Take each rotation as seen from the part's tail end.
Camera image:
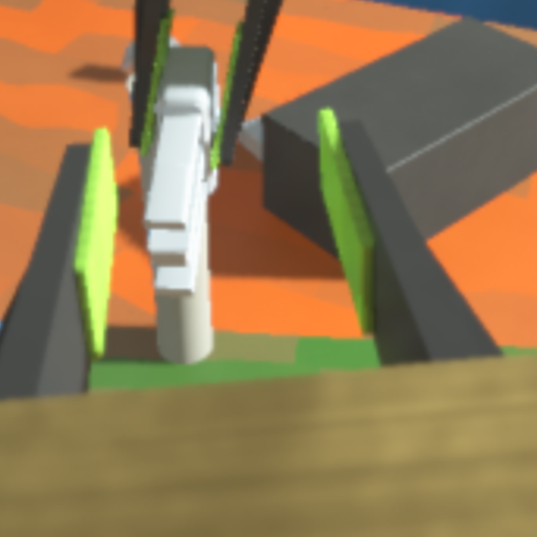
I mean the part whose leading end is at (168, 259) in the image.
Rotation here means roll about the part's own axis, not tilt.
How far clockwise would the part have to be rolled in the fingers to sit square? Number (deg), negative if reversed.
-10
